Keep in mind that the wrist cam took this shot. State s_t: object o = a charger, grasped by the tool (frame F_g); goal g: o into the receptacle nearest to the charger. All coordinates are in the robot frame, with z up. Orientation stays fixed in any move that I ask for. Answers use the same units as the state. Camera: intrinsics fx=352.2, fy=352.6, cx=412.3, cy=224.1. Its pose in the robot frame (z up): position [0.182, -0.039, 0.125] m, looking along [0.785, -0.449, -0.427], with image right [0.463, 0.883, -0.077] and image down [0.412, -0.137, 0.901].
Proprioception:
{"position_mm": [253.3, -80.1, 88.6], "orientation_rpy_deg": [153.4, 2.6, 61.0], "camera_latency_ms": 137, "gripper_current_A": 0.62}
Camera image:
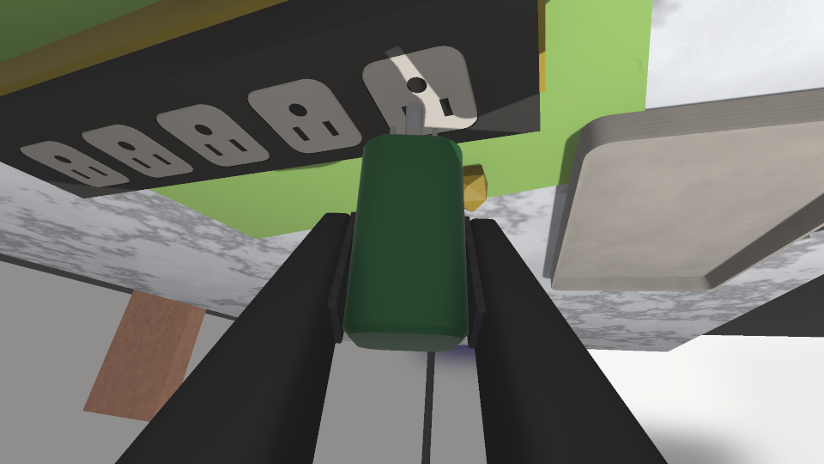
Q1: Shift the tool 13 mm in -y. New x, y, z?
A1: [253.3, -93.1, 88.6]

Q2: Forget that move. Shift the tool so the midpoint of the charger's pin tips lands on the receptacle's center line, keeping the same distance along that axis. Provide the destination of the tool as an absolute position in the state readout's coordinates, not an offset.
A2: [255.3, -79.0, 88.6]
